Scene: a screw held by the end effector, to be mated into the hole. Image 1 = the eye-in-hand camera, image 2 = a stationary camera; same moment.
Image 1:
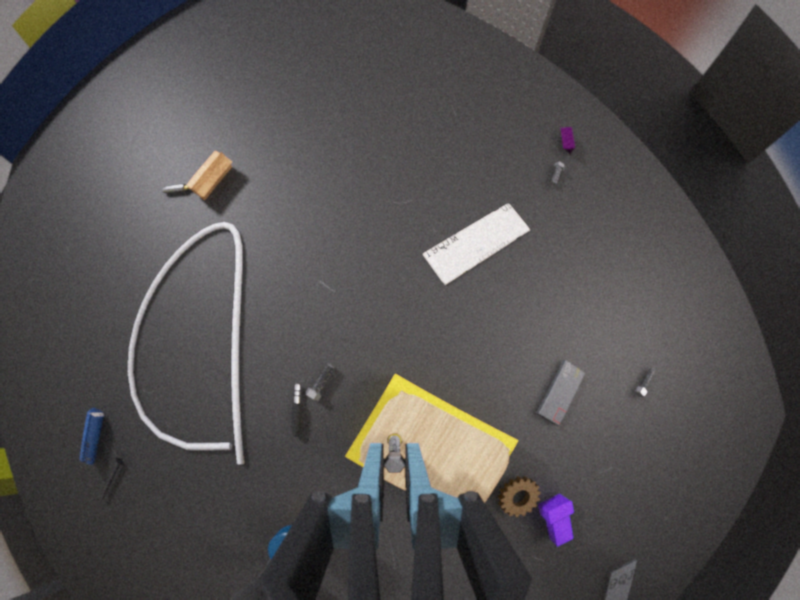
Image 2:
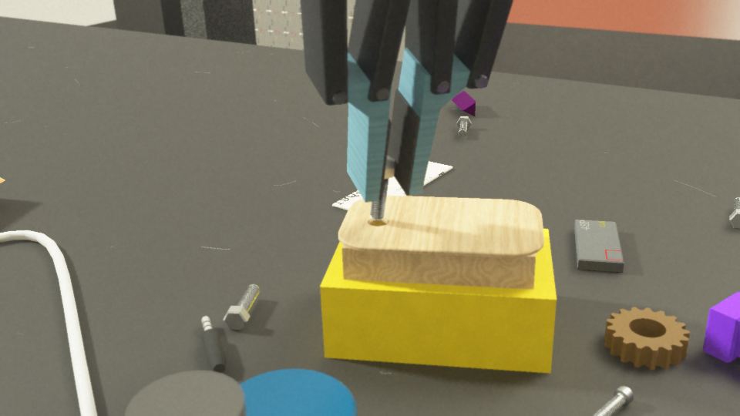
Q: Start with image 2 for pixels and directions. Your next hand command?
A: Tilt the screw's back end 7° left and 14° away from the camera, pivoting on its tip. Shift the screw 1 mm toward the camera. Then guide it straight in.
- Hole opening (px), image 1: [394, 440]
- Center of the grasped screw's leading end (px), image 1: [394, 439]
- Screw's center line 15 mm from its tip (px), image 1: [394, 453]
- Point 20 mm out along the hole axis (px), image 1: [393, 448]
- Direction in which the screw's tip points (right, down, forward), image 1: [-0.02, -0.03, 1.00]
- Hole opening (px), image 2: [378, 221]
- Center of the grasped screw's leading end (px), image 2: [377, 215]
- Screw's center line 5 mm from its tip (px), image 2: [378, 206]
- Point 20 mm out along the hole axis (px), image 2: [376, 176]
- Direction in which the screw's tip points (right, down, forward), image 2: [-0.09, 0.78, 0.62]
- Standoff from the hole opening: 2 mm
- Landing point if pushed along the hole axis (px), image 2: [377, 221]
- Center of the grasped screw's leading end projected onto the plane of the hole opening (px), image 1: [394, 439]
